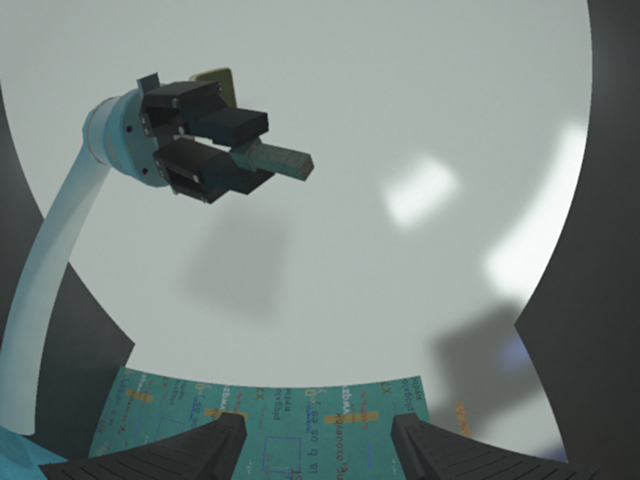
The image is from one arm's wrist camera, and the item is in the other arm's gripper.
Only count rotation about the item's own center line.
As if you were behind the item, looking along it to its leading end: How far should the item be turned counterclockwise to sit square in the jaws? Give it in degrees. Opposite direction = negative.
+22
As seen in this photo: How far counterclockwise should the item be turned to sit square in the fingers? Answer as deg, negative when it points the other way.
-22
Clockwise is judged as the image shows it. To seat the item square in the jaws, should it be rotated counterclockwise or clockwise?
clockwise
